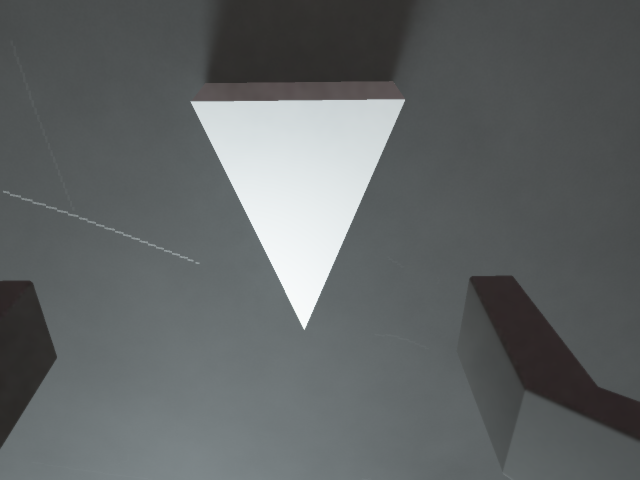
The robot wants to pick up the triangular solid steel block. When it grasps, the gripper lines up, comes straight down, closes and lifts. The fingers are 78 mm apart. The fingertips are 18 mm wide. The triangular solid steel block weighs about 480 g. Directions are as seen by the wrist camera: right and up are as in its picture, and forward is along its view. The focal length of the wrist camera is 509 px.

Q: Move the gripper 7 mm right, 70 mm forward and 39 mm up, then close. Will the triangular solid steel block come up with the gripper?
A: Yes

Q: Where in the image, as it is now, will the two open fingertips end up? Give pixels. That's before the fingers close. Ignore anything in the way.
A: (182, 166) and (423, 165)

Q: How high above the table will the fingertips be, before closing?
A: 15 mm

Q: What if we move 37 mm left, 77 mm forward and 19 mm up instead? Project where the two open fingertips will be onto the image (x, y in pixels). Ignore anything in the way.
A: (59, 227) and (290, 226)

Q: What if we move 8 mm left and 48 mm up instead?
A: (4, 63) and (422, 62)

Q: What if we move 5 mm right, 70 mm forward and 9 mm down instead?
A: (178, 313) and (417, 310)
